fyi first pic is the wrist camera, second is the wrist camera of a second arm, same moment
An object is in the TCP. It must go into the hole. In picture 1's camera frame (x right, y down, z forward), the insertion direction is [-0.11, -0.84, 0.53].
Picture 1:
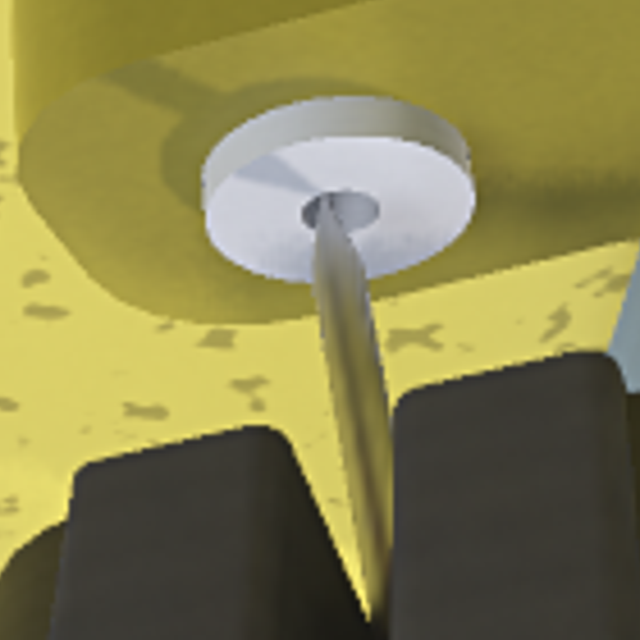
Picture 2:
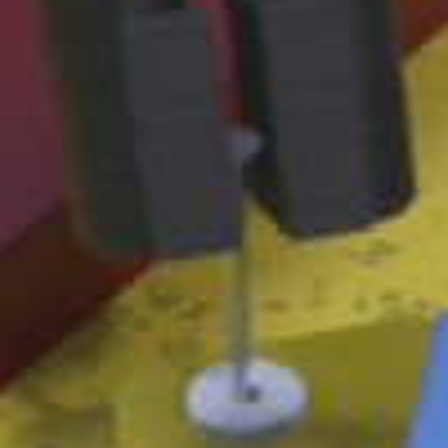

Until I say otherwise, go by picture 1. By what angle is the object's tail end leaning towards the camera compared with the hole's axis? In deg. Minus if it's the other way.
-1
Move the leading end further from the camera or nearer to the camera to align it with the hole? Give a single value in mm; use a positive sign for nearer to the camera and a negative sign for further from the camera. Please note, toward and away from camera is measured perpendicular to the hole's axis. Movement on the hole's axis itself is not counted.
-1.4
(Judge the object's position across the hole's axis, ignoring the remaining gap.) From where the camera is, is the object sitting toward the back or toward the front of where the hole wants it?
front
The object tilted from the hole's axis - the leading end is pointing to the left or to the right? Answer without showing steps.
Left
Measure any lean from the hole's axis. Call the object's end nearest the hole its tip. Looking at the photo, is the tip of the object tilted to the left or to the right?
To the left.
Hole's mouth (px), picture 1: (340,212)
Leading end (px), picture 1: (324,199)
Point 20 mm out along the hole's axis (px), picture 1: (385,635)
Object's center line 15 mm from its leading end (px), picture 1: (380,510)
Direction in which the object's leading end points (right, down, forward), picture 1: [-0.17, -0.84, 0.51]
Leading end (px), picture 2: (239,384)
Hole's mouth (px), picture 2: (245,394)
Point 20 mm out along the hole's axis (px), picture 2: (230,225)
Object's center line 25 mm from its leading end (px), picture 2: (236,173)
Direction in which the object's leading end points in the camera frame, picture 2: [-0.05, 0.77, 0.63]
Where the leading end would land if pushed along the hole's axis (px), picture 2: (239,385)
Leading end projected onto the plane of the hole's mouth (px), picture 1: (324,196)
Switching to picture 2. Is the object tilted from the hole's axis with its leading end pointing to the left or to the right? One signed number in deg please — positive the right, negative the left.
-3
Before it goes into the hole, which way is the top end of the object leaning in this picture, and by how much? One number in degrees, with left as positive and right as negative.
-3°
